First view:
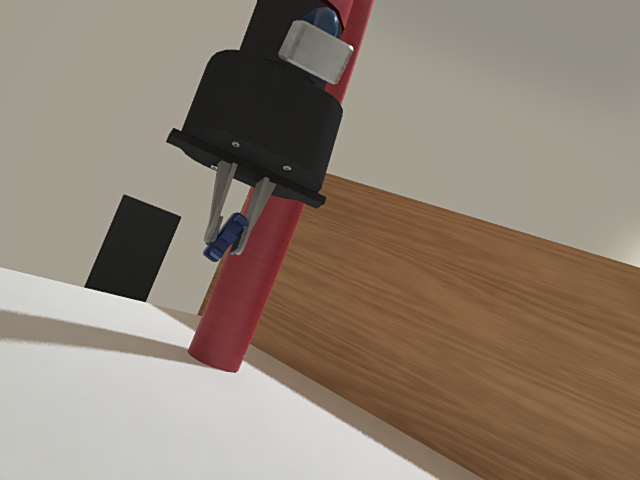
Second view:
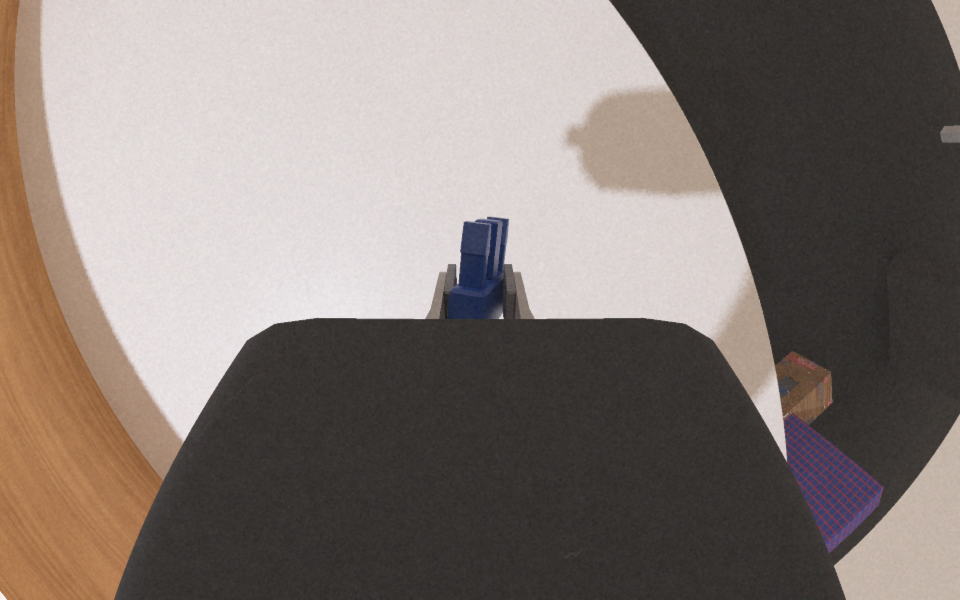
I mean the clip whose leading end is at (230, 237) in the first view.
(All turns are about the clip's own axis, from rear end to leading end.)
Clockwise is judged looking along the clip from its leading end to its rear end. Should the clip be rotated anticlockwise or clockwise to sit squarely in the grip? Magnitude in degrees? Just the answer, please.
15 degrees anticlockwise
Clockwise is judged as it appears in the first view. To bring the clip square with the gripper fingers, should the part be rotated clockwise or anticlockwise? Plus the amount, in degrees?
15 degrees anticlockwise
